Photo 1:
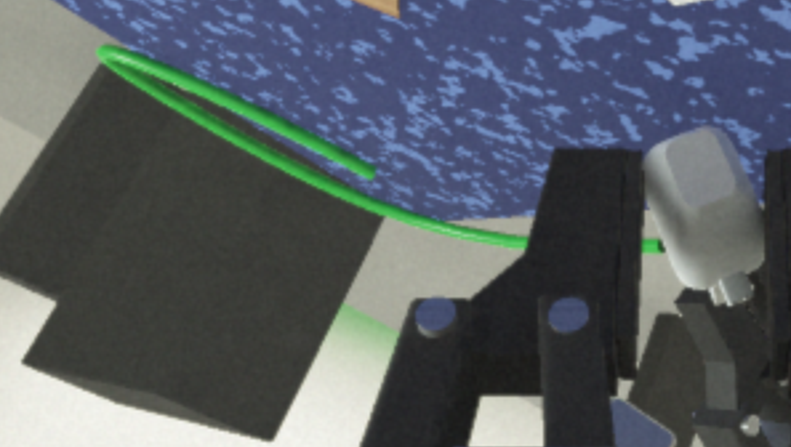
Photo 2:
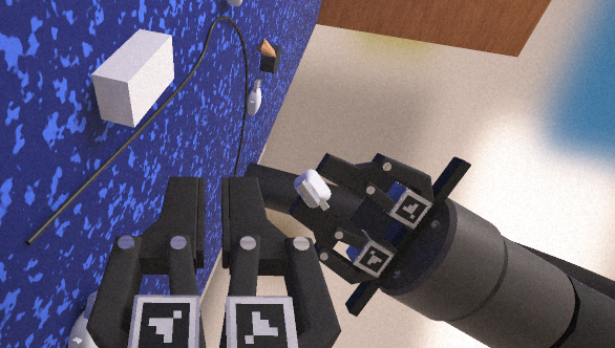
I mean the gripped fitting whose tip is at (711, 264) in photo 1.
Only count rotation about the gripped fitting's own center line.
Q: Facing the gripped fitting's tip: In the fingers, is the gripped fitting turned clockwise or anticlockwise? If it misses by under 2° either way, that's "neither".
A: Clockwise

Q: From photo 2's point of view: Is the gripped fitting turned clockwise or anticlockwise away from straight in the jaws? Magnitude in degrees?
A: 22° clockwise

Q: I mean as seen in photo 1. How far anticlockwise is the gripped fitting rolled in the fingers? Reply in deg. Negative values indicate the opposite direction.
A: 22

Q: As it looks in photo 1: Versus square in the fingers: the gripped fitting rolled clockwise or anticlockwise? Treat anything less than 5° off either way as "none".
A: Anticlockwise
